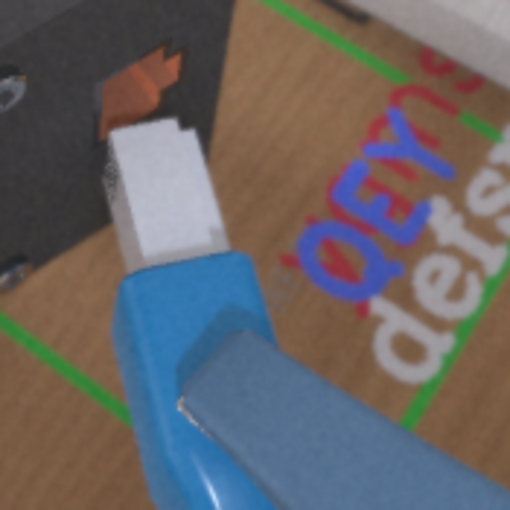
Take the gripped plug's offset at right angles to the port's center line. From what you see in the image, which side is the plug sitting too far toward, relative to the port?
The left
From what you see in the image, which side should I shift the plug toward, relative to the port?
The right
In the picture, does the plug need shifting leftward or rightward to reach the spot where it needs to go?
It needs shifting rightward.
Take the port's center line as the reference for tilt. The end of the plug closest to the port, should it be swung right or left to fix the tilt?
It should be swung left.
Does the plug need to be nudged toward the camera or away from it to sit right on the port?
Toward it
